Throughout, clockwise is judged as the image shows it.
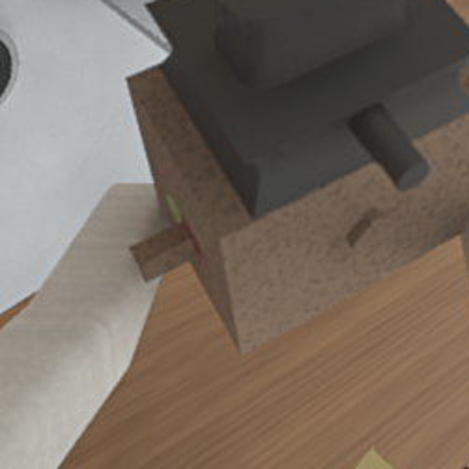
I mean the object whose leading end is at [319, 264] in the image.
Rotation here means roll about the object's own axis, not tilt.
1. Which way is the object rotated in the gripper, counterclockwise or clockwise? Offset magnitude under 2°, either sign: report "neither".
Counterclockwise
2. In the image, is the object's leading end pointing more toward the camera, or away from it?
Away
